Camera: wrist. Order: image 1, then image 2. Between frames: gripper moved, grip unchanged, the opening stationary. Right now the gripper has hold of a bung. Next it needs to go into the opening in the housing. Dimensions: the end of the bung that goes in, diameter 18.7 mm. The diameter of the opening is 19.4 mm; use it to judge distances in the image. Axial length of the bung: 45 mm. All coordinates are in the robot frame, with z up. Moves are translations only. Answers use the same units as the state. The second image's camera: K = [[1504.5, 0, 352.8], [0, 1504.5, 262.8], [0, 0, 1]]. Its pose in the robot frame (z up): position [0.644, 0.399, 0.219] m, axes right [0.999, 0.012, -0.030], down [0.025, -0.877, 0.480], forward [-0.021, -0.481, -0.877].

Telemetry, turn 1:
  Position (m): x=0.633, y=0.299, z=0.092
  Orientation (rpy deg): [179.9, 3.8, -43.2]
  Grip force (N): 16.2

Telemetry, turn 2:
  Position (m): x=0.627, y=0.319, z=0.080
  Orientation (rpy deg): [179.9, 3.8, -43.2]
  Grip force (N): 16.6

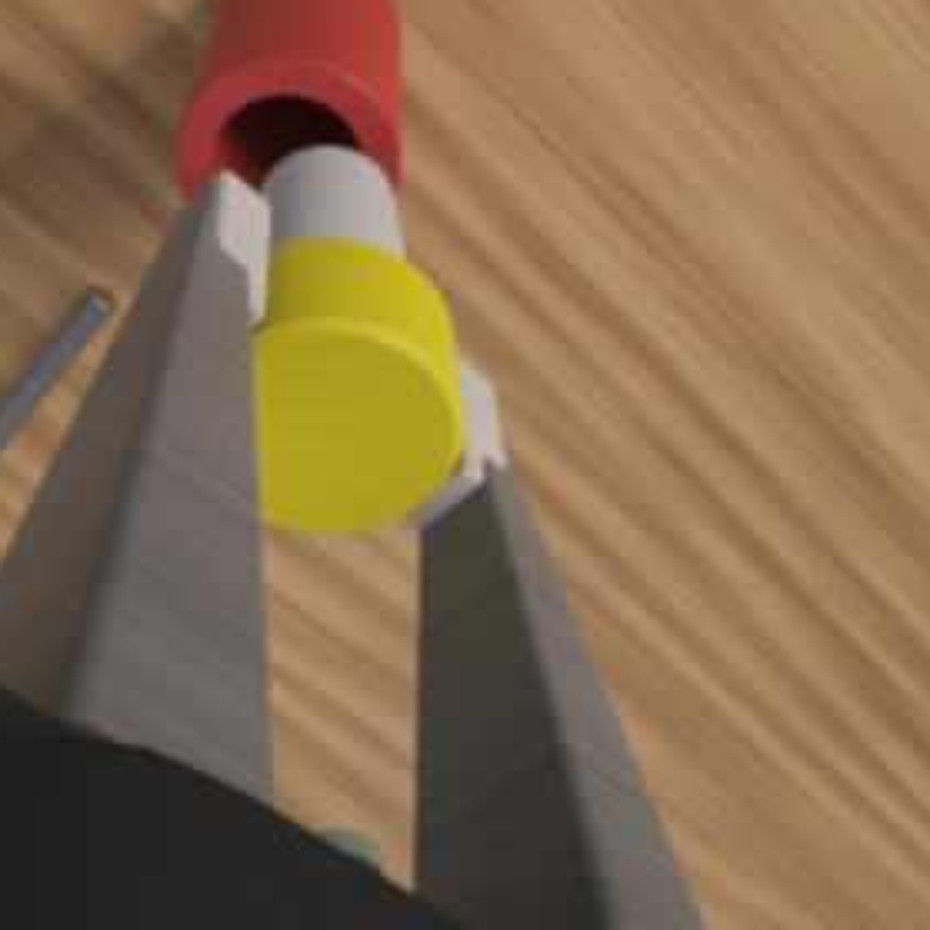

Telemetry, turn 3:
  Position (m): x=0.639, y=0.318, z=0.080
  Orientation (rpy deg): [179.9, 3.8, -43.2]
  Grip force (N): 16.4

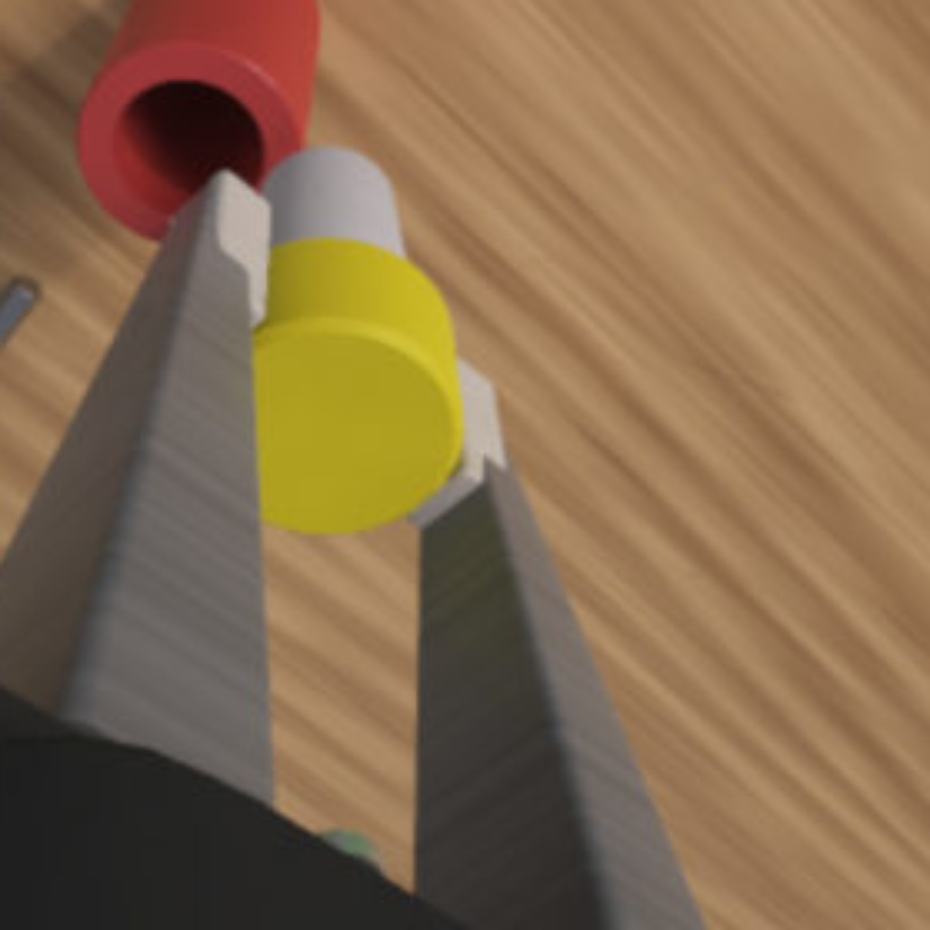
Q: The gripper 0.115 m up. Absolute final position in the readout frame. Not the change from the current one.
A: x=0.639, y=0.318, z=0.195
